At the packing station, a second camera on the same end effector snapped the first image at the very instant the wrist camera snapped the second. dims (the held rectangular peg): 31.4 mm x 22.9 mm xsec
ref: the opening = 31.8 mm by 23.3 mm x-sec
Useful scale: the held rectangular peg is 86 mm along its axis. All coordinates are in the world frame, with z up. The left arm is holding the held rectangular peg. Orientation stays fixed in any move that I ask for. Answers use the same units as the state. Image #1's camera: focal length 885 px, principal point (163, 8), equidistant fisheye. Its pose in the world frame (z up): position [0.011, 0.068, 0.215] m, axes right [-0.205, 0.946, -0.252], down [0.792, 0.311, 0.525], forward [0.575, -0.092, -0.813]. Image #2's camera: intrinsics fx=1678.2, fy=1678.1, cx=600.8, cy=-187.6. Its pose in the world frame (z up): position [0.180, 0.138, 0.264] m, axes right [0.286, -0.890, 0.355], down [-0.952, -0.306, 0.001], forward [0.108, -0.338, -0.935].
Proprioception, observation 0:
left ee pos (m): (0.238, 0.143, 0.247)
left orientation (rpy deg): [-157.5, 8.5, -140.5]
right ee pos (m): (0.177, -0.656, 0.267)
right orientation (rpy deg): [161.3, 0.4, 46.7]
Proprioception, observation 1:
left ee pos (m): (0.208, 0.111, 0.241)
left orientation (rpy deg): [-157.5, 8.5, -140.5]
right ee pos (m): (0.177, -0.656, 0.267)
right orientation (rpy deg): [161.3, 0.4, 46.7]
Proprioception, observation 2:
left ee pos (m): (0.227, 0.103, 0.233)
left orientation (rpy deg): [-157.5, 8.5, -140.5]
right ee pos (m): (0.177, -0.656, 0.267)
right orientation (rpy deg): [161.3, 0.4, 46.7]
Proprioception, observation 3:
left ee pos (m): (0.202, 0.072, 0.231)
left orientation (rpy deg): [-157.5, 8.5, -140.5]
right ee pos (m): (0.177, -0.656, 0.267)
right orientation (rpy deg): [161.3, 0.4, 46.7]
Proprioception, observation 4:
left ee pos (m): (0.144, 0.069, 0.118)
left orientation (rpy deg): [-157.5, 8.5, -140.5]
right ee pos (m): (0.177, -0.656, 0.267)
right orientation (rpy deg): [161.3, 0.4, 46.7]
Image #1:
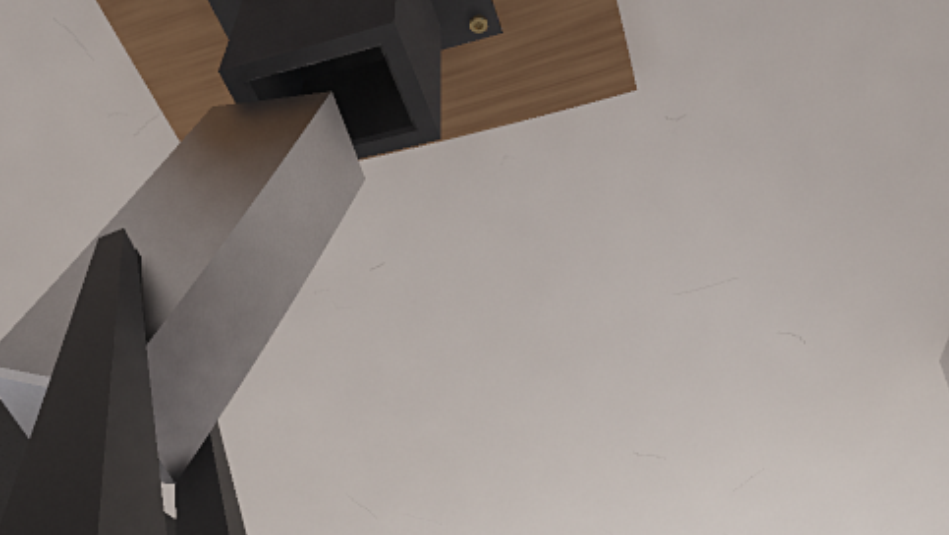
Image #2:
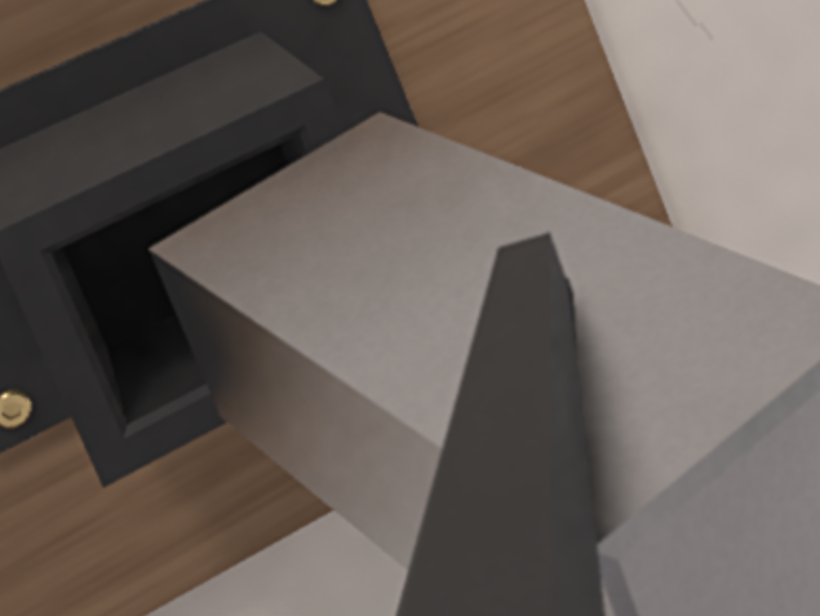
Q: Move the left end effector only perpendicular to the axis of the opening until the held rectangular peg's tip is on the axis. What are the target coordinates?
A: (0.138, 0.076, 0.118)
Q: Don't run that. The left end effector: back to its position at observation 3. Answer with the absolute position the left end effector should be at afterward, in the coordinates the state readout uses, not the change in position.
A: (0.202, 0.072, 0.231)
